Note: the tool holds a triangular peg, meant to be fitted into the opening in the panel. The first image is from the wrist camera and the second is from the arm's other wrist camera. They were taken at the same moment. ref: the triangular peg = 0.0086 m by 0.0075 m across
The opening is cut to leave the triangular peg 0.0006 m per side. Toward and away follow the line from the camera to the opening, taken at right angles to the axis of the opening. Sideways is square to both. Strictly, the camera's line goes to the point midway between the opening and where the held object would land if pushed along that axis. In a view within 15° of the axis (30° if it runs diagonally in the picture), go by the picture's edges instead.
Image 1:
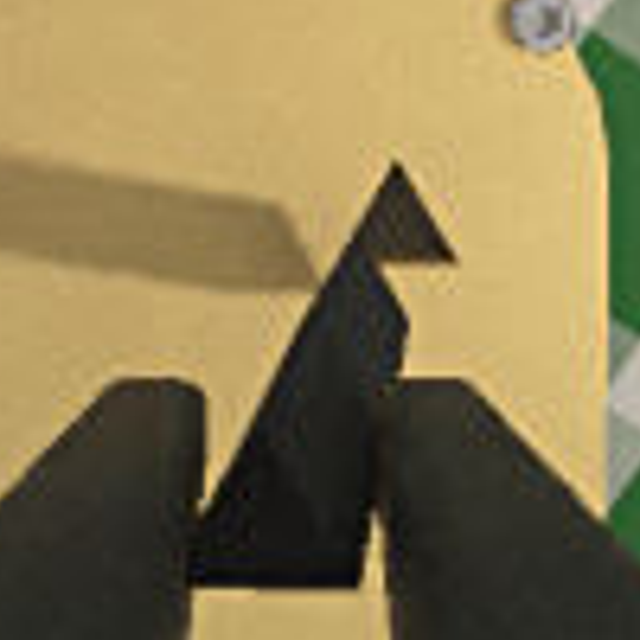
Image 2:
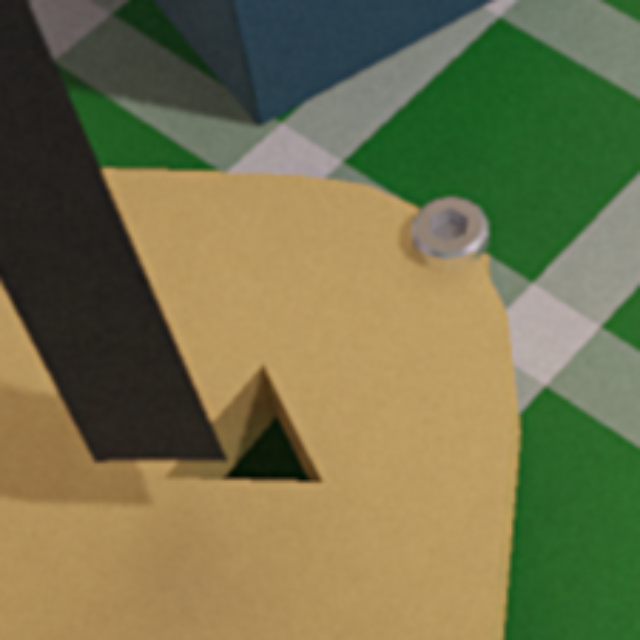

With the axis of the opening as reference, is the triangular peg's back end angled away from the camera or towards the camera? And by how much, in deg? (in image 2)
Away, 4°
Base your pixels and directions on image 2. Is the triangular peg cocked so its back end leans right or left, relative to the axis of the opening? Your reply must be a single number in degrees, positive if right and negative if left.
-3
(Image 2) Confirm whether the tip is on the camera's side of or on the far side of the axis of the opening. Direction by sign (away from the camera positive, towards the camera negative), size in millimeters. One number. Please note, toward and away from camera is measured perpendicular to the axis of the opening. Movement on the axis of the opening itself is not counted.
-1.8
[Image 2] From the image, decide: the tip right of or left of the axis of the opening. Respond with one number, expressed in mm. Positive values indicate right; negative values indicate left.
-4.7
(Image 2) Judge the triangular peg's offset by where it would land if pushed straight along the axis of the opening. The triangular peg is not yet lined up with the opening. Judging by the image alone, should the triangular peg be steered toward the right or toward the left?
Toward the right
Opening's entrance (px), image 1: (396, 230)
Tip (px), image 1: (356, 289)
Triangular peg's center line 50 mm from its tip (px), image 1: (307, 418)
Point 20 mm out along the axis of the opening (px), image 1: (410, 274)
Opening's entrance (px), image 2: (250, 440)
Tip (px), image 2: (168, 428)
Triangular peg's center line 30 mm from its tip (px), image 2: (18, 104)
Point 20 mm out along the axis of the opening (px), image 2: (198, 265)
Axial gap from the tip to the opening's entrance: 7.2 mm
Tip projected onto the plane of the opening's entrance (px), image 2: (188, 485)
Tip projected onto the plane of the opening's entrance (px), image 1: (353, 273)
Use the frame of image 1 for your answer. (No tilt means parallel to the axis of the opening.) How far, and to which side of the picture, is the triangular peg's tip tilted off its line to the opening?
5° to the right
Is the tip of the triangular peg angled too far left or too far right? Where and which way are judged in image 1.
Too far right
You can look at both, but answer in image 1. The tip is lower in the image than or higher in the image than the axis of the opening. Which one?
Lower
